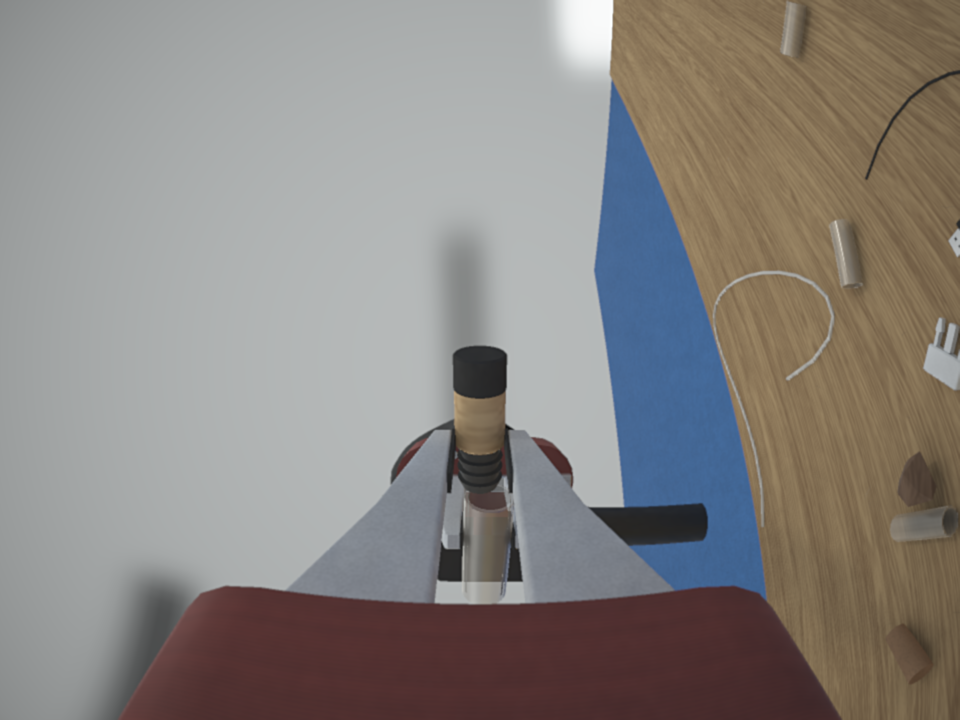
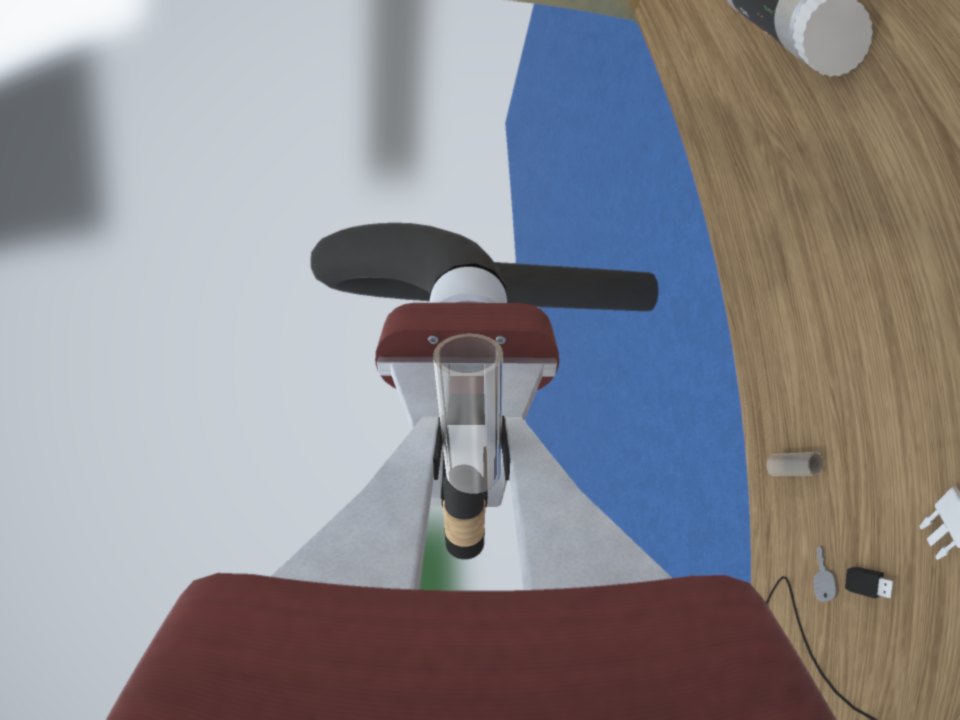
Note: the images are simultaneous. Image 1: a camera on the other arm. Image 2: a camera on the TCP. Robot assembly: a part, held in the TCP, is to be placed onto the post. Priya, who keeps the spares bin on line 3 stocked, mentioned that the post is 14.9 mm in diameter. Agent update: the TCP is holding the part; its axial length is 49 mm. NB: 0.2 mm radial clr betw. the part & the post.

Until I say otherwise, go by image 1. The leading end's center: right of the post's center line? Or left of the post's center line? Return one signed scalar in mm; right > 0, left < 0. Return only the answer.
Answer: +3

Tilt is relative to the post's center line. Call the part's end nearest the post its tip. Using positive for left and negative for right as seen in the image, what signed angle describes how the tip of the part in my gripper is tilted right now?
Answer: -2°

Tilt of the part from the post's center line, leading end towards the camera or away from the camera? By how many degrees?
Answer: 1° towards

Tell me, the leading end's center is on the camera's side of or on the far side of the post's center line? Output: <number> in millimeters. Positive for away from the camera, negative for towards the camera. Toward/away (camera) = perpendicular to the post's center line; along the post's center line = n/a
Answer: +4

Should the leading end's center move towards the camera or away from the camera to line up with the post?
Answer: Towards
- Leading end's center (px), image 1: (489, 496)
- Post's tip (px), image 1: (480, 484)
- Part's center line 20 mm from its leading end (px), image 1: (487, 538)
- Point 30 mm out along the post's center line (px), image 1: (480, 550)
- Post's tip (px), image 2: (463, 477)
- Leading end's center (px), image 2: (473, 471)
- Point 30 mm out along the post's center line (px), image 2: (462, 416)
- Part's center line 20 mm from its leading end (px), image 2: (471, 430)
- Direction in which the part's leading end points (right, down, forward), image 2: [0.02, 0.78, 0.62]
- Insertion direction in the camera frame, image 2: [-0.02, 0.79, 0.61]
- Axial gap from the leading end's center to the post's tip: 8 mm
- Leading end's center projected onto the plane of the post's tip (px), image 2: (473, 487)
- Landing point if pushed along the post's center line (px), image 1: (489, 477)

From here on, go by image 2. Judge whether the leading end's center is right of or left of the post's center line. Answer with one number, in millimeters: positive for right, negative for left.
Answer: +3

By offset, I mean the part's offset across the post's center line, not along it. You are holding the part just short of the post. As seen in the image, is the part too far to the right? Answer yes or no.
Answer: Yes
